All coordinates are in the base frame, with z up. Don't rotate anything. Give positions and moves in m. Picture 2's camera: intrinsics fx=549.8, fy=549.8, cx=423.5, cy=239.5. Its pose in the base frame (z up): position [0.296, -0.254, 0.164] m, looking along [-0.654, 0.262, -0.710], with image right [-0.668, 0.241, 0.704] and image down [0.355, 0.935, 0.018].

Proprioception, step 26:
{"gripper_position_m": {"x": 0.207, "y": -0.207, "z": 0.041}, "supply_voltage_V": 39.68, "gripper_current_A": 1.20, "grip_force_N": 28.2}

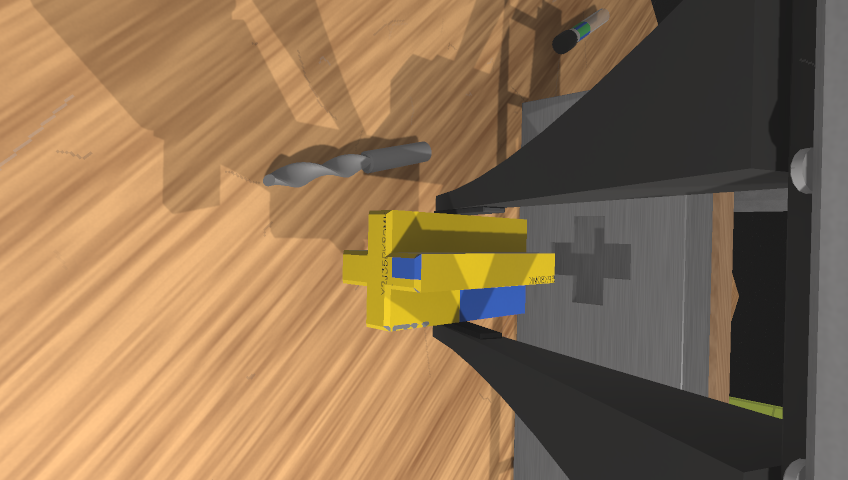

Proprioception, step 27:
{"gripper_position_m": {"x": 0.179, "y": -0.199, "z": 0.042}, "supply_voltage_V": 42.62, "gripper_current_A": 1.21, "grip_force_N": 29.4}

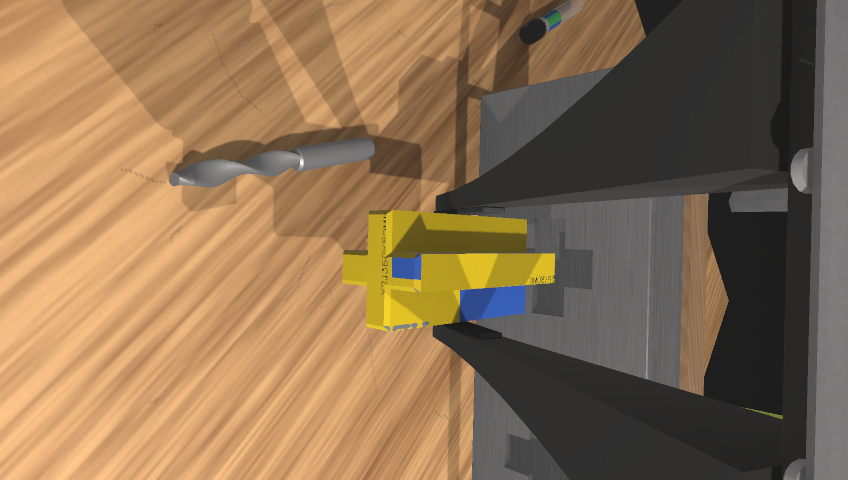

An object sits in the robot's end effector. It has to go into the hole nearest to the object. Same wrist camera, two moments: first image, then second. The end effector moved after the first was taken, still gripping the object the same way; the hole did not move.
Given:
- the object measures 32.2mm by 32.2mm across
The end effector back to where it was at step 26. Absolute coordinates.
{"x": 0.207, "y": -0.207, "z": 0.041}
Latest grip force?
29.4 N
